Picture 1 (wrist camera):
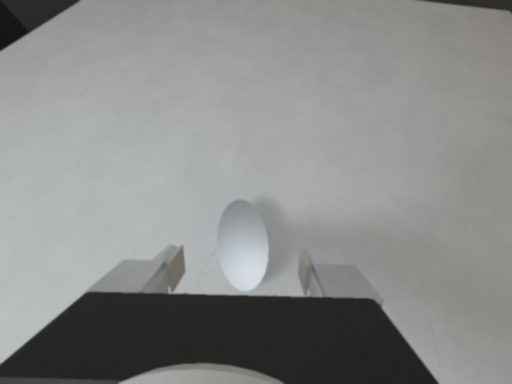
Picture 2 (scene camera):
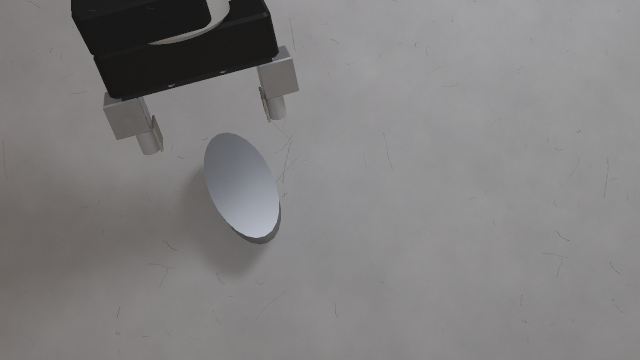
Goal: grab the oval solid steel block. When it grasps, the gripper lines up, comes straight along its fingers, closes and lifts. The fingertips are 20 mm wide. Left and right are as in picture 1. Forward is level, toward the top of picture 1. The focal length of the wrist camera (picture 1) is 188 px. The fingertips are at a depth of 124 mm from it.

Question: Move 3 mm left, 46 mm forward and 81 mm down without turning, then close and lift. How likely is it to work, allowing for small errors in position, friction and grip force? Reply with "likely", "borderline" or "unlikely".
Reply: likely

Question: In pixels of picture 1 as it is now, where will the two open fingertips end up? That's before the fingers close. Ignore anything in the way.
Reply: (212, 225) and (277, 226)

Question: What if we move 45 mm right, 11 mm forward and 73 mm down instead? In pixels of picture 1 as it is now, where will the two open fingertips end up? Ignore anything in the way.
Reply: (254, 256) and (327, 257)

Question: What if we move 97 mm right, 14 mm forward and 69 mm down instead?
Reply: (304, 252) and (378, 253)

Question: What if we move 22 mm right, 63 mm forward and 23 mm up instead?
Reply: (219, 158) and (327, 160)

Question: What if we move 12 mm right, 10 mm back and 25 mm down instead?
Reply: (209, 276) and (309, 278)
